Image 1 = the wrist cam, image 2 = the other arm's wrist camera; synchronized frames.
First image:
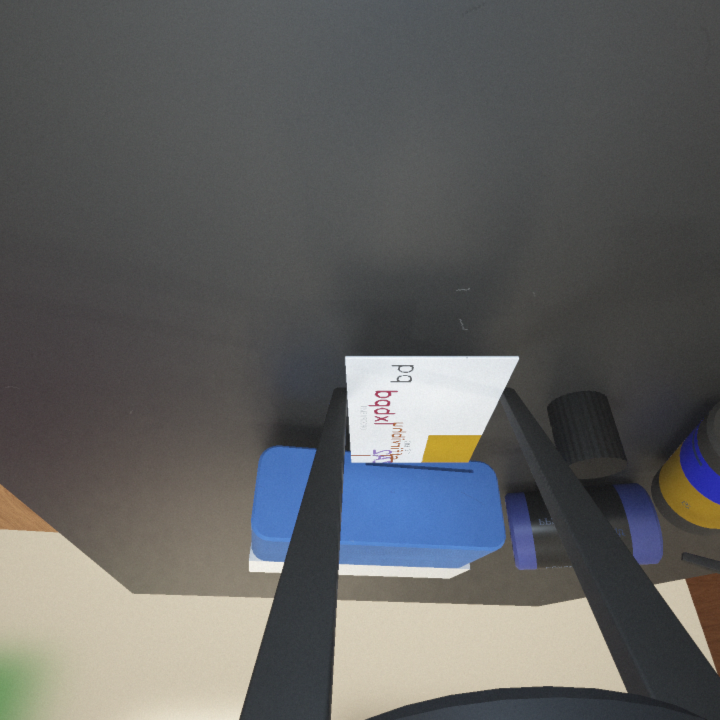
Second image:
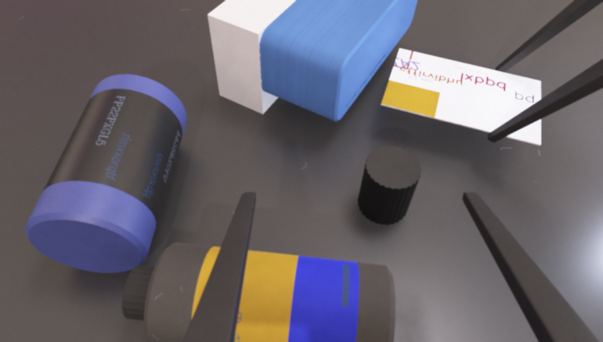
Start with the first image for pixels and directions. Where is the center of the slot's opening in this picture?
(420, 467)

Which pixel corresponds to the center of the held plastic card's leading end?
(409, 461)

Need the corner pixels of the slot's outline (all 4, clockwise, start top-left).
(366, 461), (471, 469), (472, 472), (366, 465)

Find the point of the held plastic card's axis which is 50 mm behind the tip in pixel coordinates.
(420, 411)

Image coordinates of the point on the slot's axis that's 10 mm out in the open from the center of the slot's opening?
(426, 460)

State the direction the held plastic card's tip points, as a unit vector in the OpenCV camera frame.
[0.00, 0.56, 0.83]

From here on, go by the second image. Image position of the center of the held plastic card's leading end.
(390, 74)

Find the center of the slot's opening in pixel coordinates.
(366, 79)

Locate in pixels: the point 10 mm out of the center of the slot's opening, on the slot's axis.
(382, 84)

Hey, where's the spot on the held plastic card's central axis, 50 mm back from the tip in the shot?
(475, 95)

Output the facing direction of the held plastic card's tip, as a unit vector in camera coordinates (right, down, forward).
[-0.95, -0.27, 0.17]

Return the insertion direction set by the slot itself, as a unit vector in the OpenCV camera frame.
[-0.87, -0.40, 0.30]

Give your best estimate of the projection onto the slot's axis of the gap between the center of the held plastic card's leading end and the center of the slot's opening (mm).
11 mm

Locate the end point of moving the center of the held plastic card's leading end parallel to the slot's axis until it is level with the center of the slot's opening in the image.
(373, 68)

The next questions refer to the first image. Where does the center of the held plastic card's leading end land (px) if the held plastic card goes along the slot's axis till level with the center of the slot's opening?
(403, 470)

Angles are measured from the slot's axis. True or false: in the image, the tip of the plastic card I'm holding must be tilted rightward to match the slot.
False

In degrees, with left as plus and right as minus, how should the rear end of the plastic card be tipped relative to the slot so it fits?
-11.2°

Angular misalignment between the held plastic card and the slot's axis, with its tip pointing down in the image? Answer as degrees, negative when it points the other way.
0.8

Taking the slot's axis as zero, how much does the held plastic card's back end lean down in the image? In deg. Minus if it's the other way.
-0.8

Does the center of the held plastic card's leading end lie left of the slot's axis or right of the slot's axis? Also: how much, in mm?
Left, 9 mm

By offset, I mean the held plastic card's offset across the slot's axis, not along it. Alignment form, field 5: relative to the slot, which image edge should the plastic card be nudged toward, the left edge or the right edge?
Right edge

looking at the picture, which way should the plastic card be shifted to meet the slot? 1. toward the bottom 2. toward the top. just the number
2
